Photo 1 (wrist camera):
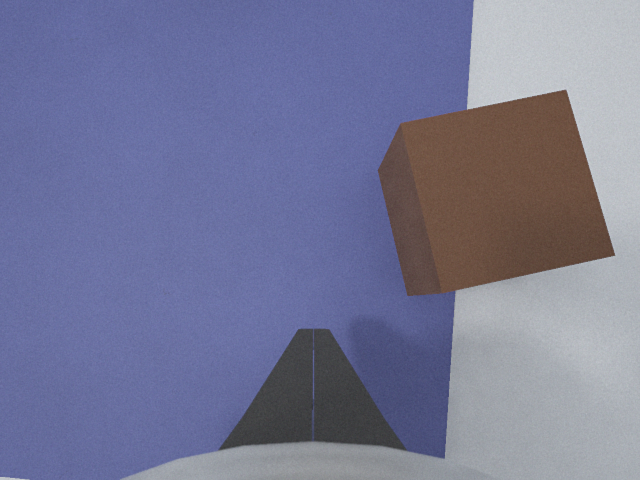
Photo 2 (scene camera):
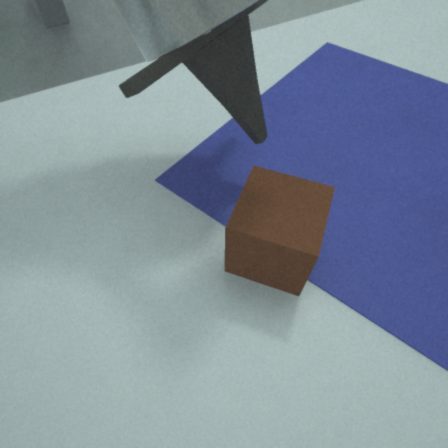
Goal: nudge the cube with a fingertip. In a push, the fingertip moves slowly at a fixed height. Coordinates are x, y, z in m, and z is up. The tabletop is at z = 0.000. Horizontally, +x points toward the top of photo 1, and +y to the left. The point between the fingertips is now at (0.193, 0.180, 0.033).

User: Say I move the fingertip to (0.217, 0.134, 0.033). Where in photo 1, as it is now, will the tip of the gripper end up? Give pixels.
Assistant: (492, 240)

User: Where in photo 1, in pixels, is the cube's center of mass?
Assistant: (476, 205)

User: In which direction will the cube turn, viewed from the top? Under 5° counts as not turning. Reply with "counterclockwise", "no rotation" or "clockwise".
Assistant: counterclockwise
